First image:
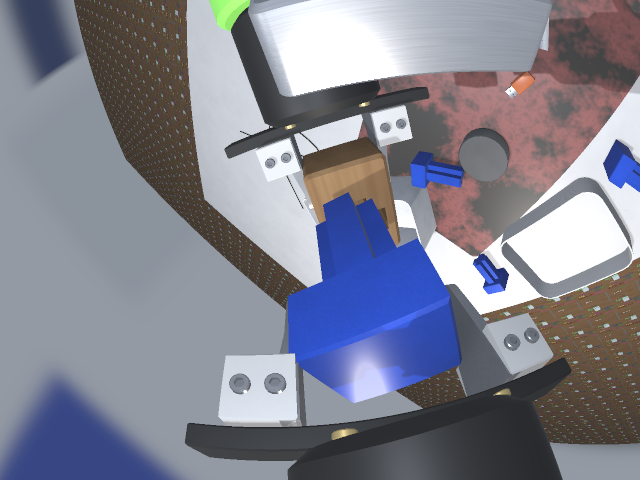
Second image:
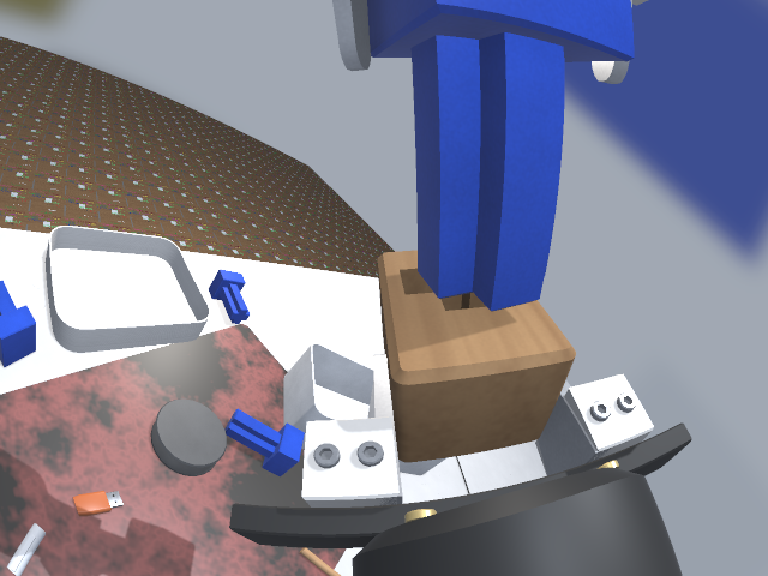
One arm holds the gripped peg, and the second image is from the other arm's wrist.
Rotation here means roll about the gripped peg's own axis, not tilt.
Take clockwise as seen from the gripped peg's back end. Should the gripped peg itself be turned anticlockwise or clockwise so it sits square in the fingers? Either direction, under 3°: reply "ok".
Clockwise

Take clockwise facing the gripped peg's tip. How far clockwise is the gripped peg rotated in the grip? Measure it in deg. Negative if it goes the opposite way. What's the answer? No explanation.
26

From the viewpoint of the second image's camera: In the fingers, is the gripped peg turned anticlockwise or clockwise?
Anticlockwise
